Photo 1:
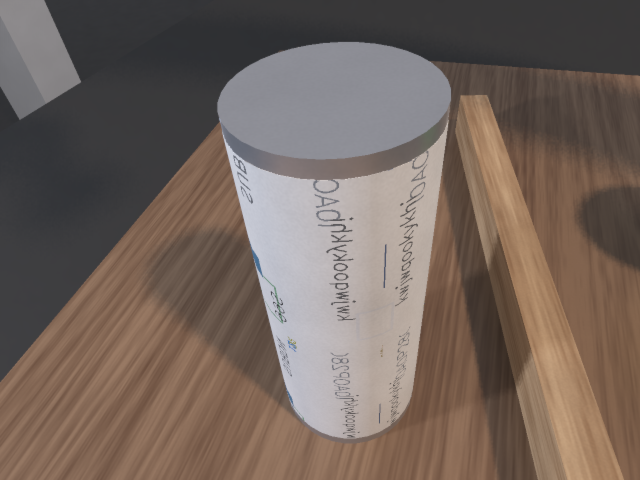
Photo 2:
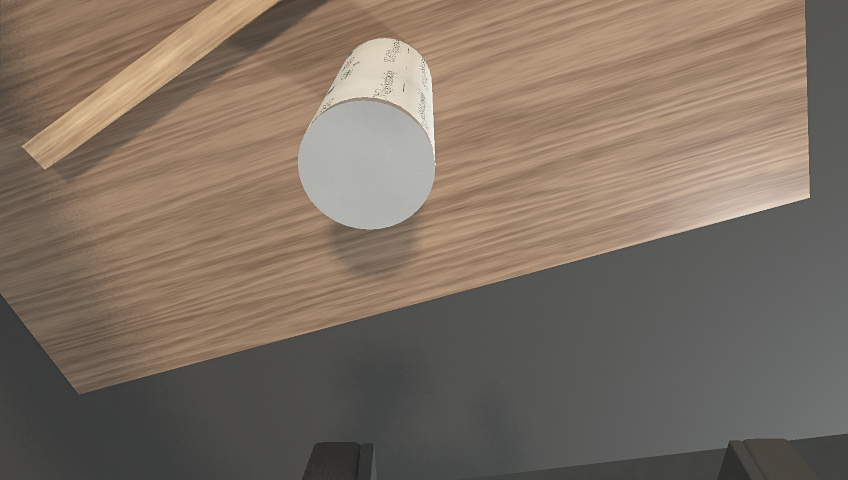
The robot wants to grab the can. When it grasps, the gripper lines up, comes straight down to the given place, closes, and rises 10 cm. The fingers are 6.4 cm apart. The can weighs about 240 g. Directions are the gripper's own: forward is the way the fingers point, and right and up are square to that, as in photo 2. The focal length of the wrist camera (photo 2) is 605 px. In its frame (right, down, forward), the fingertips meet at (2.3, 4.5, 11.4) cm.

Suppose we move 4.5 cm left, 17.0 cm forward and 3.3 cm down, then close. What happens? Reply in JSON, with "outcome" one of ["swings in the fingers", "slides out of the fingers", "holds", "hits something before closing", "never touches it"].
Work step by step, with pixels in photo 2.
Open fingertips: (308, 227) and (446, 226)
Their height above the table: 10.3 cm
Way in: clear.
Between the pads: nothing. They close 0.5 cm to the side of it.
Answer: {"outcome": "never touches it"}
